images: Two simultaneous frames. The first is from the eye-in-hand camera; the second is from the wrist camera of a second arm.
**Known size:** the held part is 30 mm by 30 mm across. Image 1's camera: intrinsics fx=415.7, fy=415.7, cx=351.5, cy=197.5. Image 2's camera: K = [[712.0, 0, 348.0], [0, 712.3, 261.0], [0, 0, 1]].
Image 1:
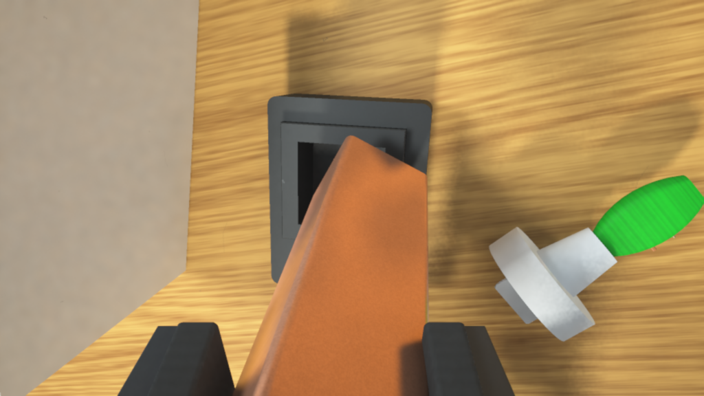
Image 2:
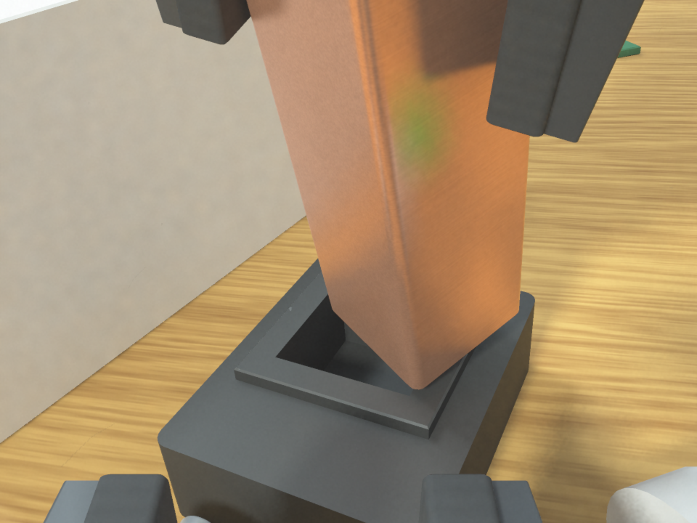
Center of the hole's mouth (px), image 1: (339, 187)
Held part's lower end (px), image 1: (367, 188)
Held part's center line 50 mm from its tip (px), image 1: (344, 299)
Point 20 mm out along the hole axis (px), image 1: (325, 204)
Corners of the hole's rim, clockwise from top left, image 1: (297, 141), (385, 147), (380, 233), (297, 224)
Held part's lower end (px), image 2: (423, 306)
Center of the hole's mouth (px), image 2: (370, 331)
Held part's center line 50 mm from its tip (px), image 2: (403, 127)
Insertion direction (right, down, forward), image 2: [0.07, 0.83, 0.55]
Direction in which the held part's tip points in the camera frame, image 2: [0.15, 0.63, 0.76]
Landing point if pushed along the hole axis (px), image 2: (423, 335)
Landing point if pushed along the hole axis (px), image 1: (371, 183)
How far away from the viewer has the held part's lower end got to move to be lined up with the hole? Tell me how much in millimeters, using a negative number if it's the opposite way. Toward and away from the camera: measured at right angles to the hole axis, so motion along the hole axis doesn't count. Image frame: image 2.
2.2
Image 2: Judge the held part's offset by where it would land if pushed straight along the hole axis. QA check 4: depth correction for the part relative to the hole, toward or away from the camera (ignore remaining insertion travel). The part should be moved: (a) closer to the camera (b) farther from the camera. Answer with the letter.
b
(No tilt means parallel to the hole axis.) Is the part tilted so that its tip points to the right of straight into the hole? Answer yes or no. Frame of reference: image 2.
yes
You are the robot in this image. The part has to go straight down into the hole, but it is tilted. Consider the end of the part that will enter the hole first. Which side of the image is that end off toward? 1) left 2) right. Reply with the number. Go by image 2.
2
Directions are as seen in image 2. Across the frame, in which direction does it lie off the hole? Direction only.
right
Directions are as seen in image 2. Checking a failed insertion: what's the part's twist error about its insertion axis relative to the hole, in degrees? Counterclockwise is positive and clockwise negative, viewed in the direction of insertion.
-28°
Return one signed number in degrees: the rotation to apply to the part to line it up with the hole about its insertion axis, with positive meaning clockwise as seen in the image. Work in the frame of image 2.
-28
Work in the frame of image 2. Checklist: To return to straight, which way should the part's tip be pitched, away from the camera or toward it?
The tip should be pitched 17° toward the camera.
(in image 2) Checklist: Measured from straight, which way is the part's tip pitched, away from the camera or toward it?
The tip is pitched 17° away from the camera.
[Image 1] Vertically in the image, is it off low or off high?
High
